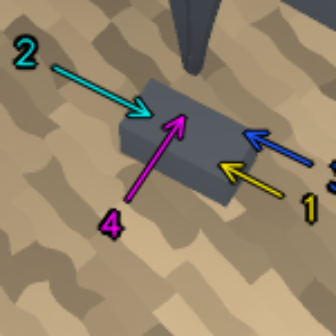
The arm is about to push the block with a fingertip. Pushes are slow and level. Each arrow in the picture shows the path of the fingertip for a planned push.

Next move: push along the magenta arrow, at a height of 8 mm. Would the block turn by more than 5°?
Yes
